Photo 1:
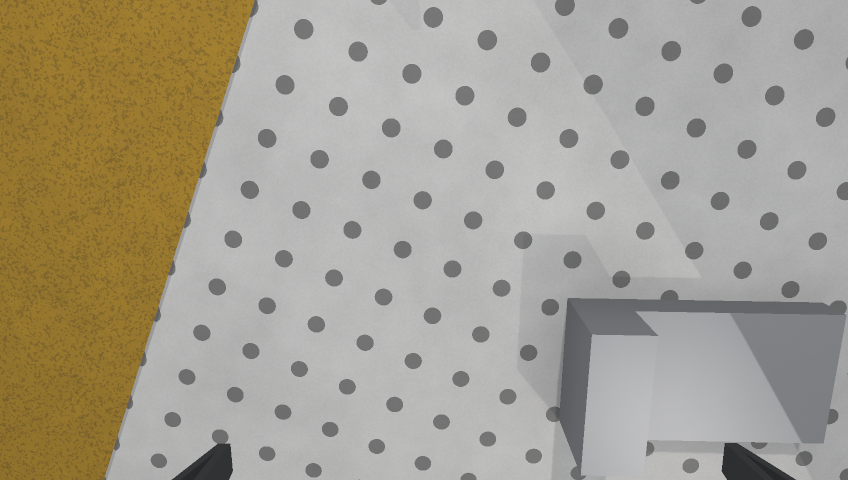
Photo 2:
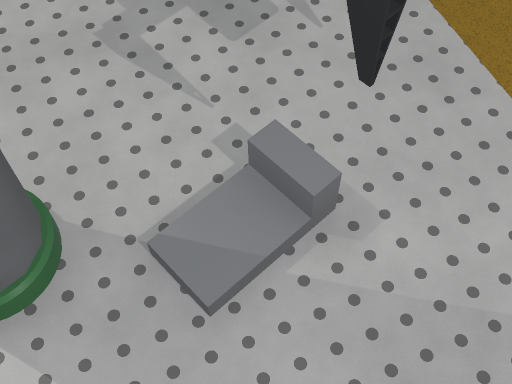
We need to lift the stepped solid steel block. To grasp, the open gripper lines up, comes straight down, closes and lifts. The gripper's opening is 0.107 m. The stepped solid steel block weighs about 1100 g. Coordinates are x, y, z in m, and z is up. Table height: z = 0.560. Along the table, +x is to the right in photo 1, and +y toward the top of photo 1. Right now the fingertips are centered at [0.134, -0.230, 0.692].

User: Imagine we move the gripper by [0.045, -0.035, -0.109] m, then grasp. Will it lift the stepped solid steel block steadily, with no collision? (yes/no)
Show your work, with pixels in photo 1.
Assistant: Open fingertips: [434, 381] and [699, 381]
Their height above the table: 0.023 m
Way in: clear.
The fingers overlap it by 0.019 m from their tips.
Width at the pads: 0.024 m
Once gripped, the pads press on it head-on.
Weight: about 1100 g
Center of mass: [672, 375], 0.030 m horizontally from the middle of where it's gripped
The pads can hold that.
Answer: yes

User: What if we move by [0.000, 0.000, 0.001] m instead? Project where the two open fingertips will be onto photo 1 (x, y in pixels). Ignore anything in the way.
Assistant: [229, 460] and [726, 460]
